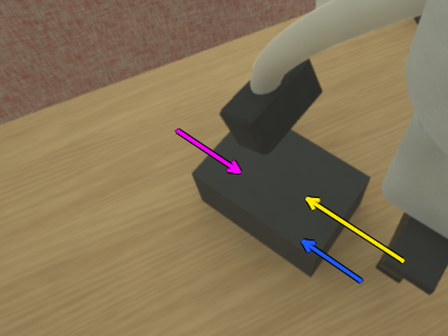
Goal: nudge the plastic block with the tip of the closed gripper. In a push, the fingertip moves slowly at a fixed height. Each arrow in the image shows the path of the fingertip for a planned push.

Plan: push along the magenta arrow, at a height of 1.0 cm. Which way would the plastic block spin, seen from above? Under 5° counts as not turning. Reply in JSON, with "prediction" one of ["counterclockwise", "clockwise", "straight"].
{"prediction": "straight"}
